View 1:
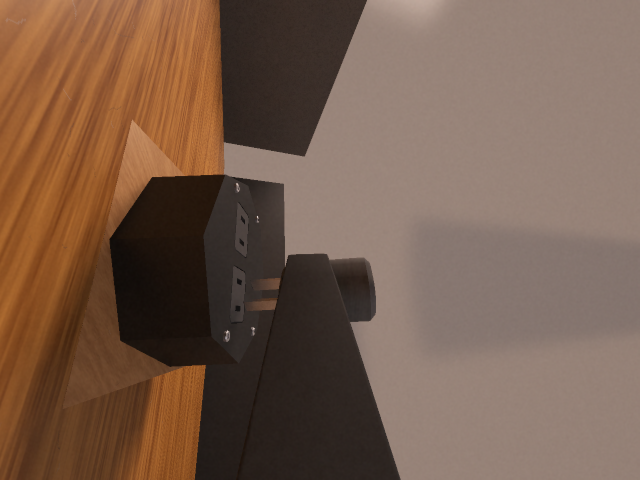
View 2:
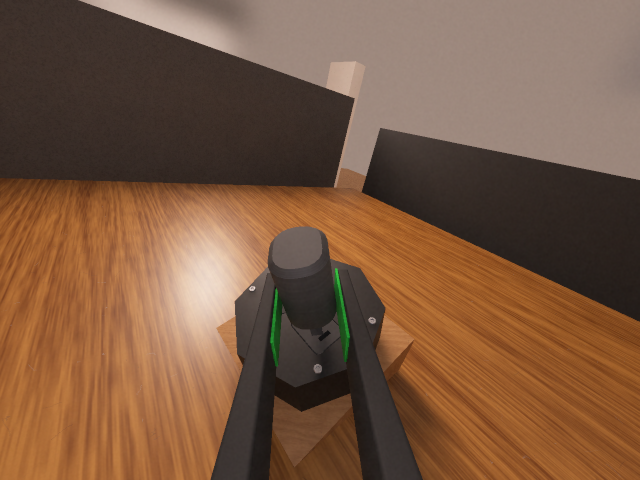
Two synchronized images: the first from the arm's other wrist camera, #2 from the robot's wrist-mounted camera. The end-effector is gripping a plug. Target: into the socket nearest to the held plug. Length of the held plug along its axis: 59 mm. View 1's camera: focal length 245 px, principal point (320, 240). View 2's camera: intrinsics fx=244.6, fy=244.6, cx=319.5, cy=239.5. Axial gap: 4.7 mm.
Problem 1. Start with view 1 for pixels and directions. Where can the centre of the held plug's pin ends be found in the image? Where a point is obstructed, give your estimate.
(248, 294)
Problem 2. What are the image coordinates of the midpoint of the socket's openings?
(238, 294)
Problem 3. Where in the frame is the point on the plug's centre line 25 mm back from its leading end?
(299, 291)
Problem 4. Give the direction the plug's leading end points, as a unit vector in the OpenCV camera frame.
[-0.99, 0.08, 0.08]
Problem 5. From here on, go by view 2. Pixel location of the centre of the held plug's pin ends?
(316, 323)
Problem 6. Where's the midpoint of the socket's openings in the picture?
(317, 327)
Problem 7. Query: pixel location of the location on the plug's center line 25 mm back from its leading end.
(310, 296)
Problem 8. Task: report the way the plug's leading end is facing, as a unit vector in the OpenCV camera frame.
[0.12, 0.74, 0.66]
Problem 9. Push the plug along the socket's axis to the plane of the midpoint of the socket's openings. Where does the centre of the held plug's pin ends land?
(317, 328)
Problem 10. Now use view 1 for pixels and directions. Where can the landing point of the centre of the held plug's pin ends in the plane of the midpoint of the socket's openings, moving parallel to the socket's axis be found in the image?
(238, 295)
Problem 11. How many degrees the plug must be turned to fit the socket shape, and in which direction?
36° counterclockwise
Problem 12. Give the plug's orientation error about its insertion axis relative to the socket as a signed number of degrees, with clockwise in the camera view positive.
36°
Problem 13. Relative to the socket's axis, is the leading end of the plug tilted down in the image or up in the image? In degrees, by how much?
1 degree down
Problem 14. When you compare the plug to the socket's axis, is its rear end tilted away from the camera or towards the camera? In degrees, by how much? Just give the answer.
6 degrees towards
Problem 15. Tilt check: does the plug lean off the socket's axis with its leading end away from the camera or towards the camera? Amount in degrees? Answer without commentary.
6 degrees away
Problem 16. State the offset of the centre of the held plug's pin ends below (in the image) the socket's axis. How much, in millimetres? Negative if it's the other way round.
0
